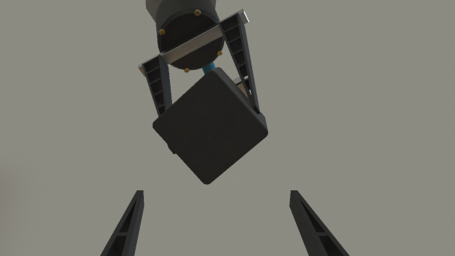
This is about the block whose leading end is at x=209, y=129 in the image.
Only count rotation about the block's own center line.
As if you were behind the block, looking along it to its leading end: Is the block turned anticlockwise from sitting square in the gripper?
No
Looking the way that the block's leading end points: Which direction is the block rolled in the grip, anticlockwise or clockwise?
Clockwise
